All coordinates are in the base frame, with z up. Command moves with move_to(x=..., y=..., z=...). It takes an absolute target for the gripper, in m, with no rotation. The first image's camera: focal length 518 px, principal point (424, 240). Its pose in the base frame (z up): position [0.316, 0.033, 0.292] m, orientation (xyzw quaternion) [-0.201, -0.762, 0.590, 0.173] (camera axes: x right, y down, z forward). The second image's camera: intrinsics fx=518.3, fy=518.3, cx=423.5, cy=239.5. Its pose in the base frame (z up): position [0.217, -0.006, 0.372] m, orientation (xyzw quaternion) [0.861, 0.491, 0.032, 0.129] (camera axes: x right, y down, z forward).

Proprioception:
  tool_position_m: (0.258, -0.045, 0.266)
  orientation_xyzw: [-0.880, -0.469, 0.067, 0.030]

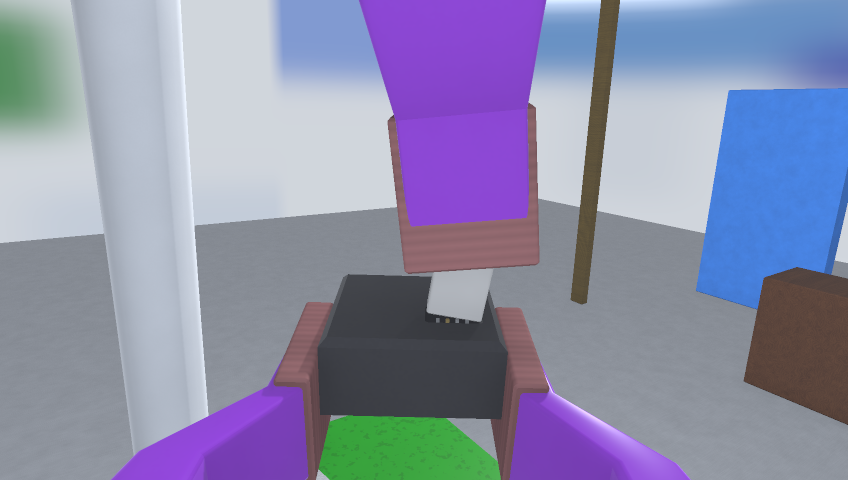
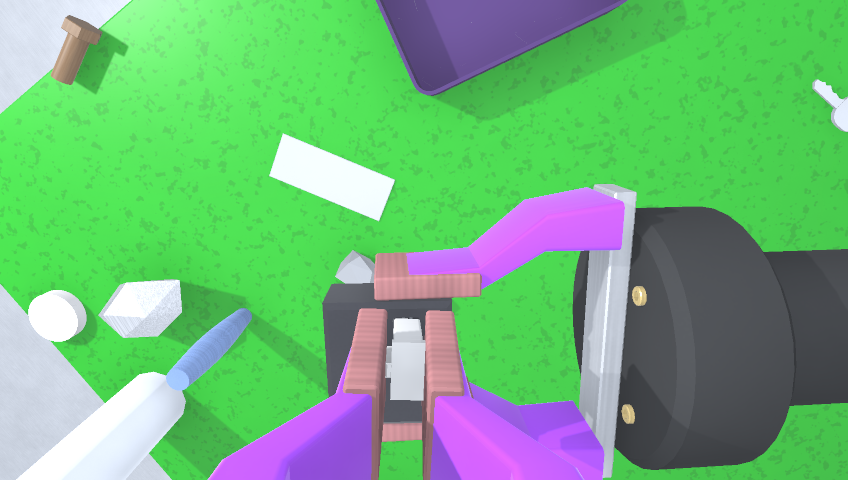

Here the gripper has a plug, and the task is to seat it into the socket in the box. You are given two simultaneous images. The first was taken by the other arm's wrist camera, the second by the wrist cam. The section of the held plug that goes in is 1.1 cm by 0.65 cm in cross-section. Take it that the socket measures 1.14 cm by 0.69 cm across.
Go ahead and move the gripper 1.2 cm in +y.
move_to(x=0.258, y=-0.033, z=0.266)
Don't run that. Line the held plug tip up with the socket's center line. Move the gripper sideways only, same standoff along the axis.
move_to(x=0.258, y=-0.045, z=0.266)
